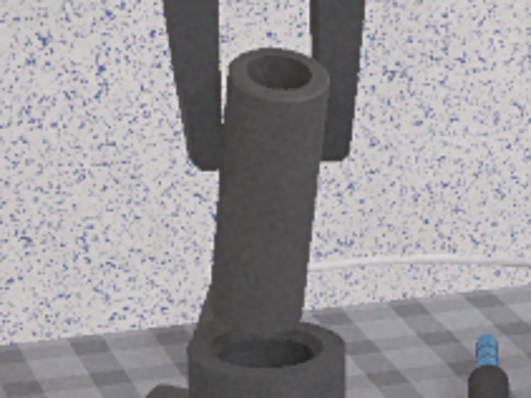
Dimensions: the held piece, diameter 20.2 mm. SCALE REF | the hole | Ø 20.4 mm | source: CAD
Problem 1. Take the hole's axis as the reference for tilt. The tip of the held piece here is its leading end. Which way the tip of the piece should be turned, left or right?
It should be turned to the right.
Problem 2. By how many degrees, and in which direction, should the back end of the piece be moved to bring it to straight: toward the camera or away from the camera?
16°, away from the camera
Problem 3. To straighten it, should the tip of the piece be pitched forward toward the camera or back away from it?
The tip should be pitched forward toward the camera.
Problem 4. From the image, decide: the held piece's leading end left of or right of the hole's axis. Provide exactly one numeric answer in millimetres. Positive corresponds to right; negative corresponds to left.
-2
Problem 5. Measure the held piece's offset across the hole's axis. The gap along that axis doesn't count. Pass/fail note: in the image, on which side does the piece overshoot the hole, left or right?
Left
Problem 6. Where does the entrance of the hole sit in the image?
(266, 346)
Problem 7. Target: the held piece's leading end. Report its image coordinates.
(256, 305)
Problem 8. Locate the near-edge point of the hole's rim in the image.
(267, 364)
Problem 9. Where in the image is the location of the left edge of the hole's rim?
(218, 347)
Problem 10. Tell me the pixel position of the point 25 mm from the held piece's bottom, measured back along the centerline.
(265, 208)
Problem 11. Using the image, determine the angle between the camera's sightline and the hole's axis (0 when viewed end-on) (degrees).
69
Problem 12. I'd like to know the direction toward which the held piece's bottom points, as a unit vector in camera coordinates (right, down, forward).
[-0.15, 0.75, 0.65]
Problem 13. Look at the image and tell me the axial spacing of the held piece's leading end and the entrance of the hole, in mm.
9
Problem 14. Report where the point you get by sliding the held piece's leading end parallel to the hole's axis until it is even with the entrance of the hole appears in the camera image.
(257, 345)
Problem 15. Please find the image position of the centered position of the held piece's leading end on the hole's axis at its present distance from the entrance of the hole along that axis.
(265, 307)
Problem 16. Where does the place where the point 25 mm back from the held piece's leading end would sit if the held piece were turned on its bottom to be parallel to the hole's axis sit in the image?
(253, 193)
